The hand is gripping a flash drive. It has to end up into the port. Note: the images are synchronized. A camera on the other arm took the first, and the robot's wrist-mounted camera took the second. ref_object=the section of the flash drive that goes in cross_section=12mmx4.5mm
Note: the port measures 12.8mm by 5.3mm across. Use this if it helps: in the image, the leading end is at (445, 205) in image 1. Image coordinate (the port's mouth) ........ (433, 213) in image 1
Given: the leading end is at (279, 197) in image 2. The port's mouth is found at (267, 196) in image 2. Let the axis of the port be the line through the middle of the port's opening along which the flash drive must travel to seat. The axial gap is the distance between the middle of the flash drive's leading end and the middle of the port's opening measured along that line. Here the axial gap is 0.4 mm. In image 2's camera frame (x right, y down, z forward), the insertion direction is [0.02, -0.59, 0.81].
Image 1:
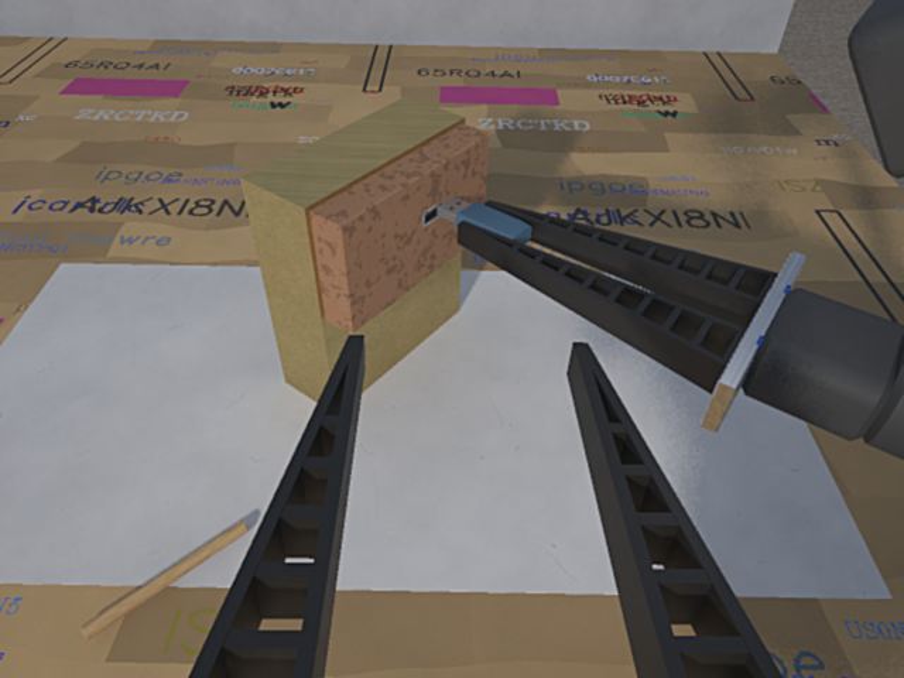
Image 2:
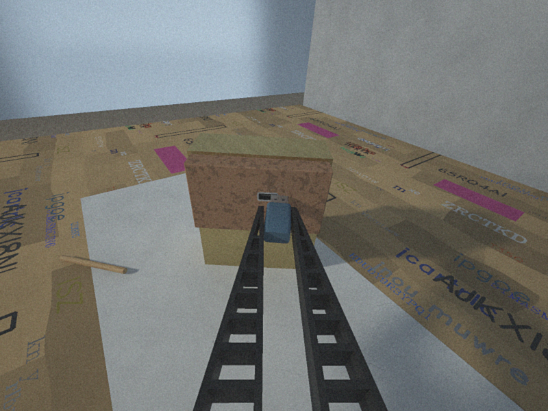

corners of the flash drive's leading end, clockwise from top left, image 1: (436, 206), (454, 196), (454, 205), (436, 215)
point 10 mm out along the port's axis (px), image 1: (451, 221)
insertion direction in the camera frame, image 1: [-0.79, -0.42, 0.44]
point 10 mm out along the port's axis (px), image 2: (267, 205)
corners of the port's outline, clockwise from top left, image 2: (258, 193), (277, 194), (276, 200), (258, 199)
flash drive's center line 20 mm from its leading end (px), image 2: (278, 214)
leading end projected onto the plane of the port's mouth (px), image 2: (279, 197)
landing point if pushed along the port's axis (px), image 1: (444, 205)
